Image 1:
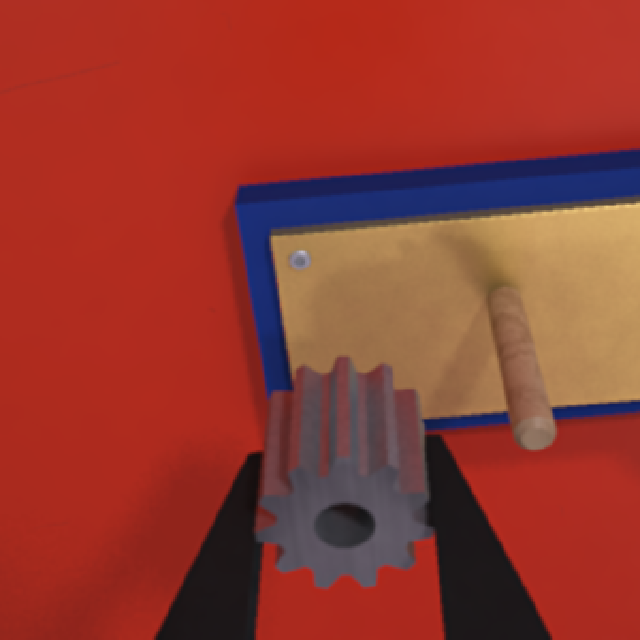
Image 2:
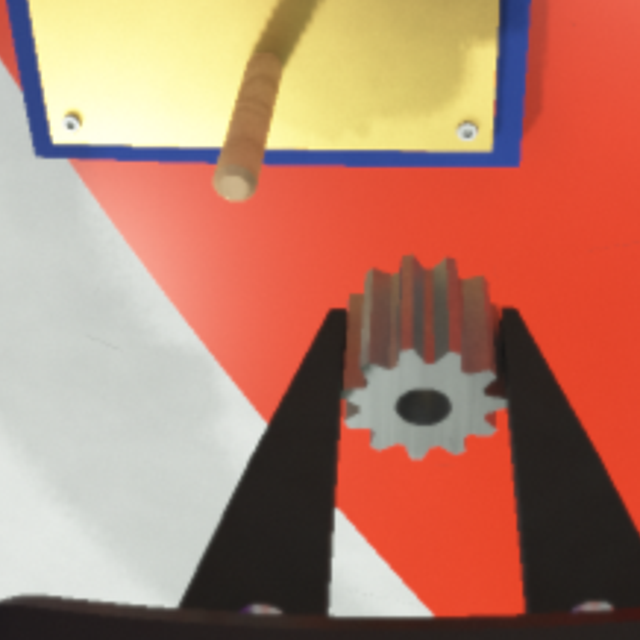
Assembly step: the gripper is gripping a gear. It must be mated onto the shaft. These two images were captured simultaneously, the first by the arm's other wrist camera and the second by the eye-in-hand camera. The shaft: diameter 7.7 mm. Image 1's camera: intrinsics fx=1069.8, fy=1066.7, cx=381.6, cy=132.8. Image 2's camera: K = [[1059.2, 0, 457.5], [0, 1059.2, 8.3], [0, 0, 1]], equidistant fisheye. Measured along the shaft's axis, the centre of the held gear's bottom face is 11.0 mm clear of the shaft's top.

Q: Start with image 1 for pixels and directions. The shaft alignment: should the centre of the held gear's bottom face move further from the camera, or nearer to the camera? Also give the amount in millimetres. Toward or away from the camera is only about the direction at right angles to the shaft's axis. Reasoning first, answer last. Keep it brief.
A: Image 1: leading end at (344, 419), shaft at (536, 438)
Image 2: leading end at (422, 311), shaft at (233, 187)
Let g be the gap along the axis, d the offset away from image 1's camera, and s the offset to the right in image 1
s ≈ -31.6 mm
In image 1 it looks -8.8 mm out along the axis: 0.68 g + 0.73 d + 0.09 s = -8.8
In image 2 it looks 12.8 mm out along the axis: 0.6 g - 0.76 d + 0.25 s = 12.8
Solving: g = 11.1 mm, d = -18.5 mm
Final answer: further, 18.5 mm
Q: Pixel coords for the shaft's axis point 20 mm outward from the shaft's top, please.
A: (556, 525)
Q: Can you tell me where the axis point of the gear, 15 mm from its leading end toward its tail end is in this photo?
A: (344, 488)
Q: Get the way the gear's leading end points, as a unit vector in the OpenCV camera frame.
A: [-0.03, -0.44, 0.90]
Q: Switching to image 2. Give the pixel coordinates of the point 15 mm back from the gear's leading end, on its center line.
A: (423, 374)
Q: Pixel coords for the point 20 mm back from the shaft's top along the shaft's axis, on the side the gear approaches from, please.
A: (215, 262)
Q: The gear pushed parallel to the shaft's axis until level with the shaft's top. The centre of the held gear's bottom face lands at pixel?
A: (422, 270)
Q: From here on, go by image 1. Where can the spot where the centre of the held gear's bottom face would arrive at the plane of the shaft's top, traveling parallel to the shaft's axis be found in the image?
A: (344, 376)
